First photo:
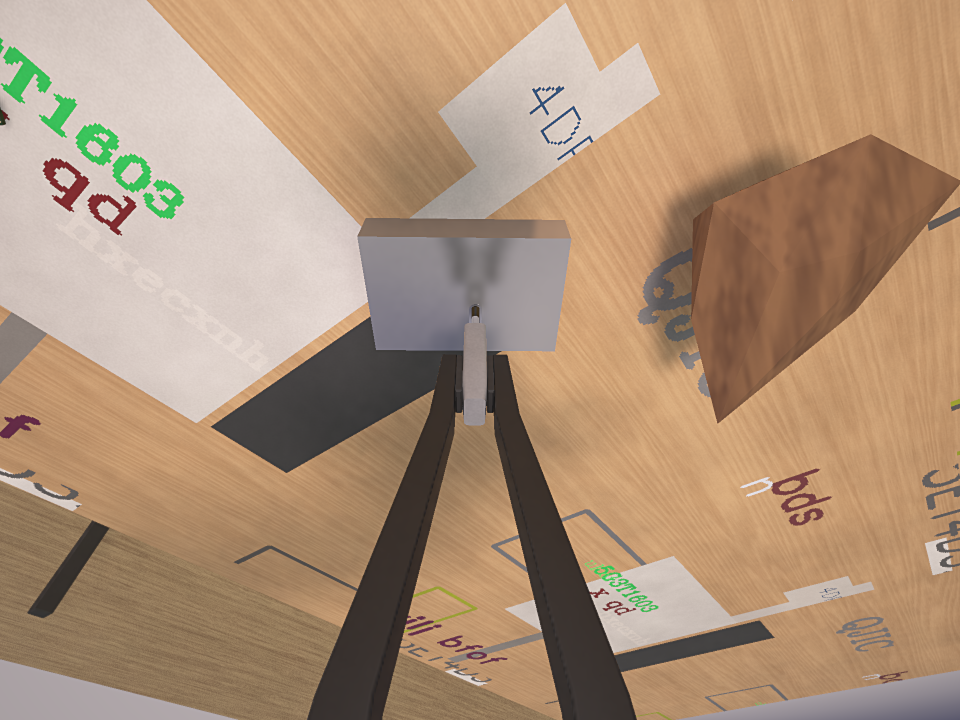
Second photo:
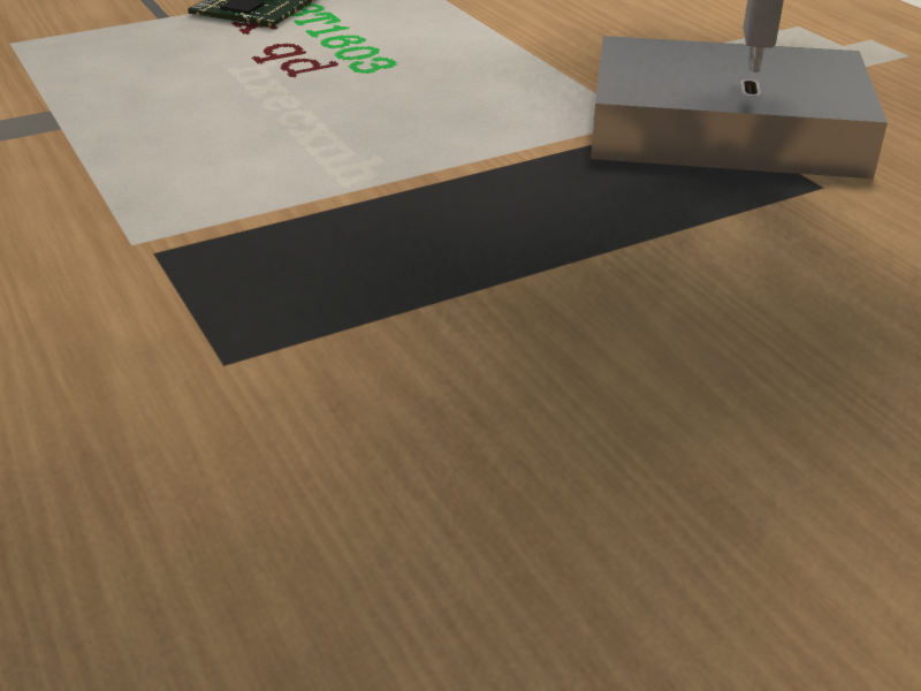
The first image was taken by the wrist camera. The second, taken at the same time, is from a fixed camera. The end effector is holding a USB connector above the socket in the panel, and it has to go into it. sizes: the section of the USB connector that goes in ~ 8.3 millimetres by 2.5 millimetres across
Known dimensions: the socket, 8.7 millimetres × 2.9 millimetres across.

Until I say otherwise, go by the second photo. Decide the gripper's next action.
It's lined up and straight, so push it straight in.
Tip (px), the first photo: [475, 325]
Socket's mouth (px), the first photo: [475, 316]
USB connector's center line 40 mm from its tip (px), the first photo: [474, 409]
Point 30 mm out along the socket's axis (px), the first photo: [475, 371]
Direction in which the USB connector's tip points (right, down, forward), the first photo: [0.00, -0.64, 0.77]
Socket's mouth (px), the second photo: [750, 87]
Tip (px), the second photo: [754, 66]
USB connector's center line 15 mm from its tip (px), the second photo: [764, 4]
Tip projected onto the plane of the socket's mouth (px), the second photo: [750, 87]
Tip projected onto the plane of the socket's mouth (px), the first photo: [475, 316]
